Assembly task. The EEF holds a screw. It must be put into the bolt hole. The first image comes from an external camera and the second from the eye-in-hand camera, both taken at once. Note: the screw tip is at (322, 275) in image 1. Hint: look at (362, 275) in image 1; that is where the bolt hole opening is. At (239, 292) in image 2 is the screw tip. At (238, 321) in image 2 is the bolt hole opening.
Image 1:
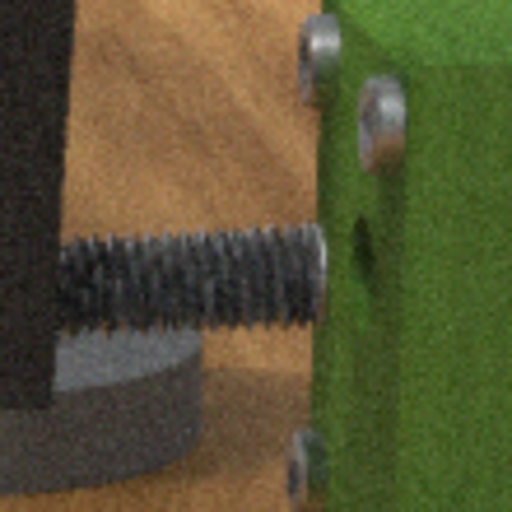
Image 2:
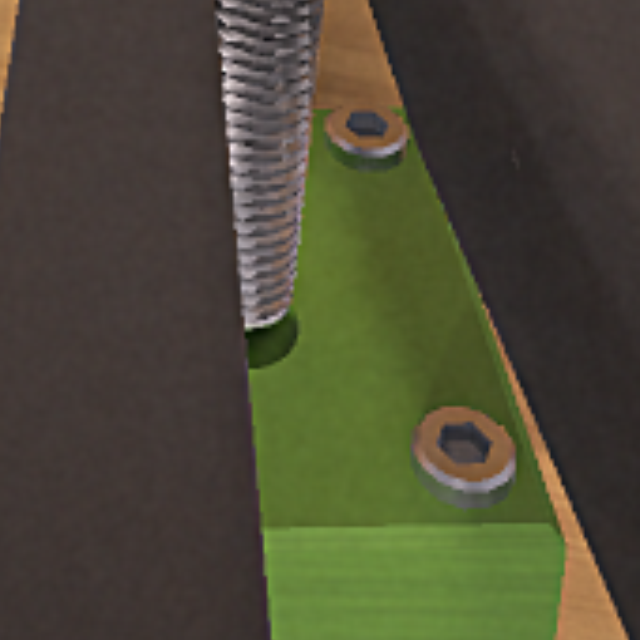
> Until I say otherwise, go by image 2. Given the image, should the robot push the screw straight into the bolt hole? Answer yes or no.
No. Tilt the screw's rear end 3.2 degrees to the left and 3.1 degrees toward the viewer, pivoting on its tip. Then push it straight in.
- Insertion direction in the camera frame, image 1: [0.98, -0.04, 0.18]
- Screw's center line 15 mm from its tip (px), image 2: (255, 126)
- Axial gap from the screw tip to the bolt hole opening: 2.9 mm
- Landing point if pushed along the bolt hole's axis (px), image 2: (238, 322)
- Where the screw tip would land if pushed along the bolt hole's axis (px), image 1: (362, 274)
